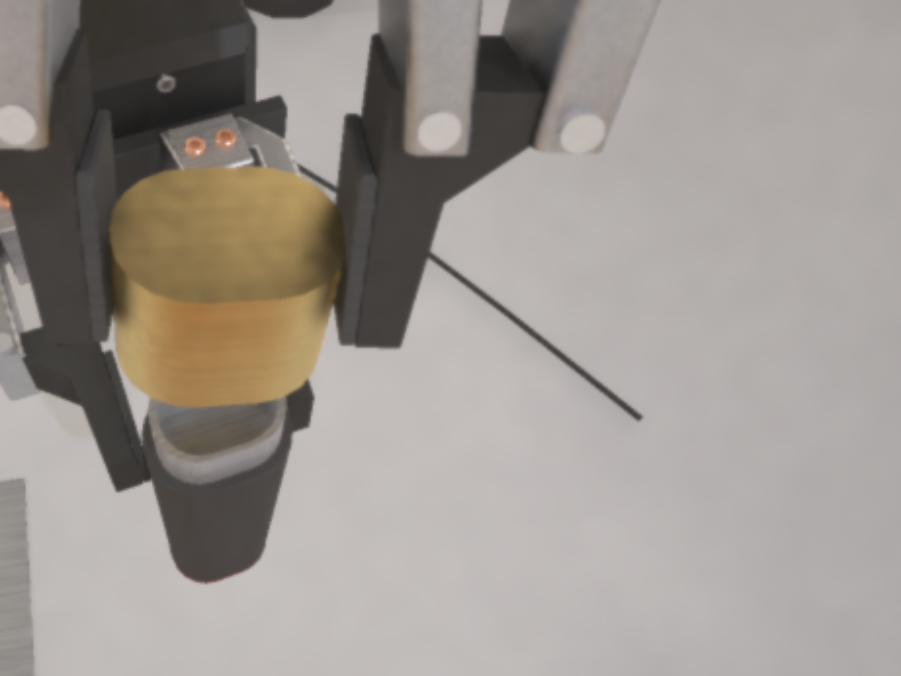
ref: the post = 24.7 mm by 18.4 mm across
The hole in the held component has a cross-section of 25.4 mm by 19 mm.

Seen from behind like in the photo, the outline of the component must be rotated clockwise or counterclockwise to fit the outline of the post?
counterclockwise

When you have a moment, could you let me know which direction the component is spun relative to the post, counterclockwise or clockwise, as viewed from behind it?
Clockwise

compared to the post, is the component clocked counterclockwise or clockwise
clockwise

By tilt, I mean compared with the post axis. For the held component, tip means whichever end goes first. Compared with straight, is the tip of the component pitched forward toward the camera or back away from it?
The tip is pitched forward toward the camera.

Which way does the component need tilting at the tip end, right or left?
Right

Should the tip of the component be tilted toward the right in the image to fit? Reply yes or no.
yes

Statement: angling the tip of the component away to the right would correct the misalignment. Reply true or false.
true

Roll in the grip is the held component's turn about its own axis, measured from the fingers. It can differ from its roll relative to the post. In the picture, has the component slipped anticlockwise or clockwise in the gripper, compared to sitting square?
anticlockwise

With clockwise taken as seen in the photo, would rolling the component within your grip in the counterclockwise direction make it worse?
Yes

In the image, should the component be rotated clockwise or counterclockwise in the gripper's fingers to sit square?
clockwise
